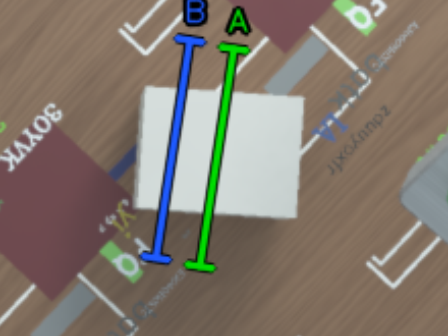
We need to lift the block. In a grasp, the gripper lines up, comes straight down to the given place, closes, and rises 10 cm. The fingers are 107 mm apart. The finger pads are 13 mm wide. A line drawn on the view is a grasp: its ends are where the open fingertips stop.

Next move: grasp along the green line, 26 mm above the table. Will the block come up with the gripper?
Yes.
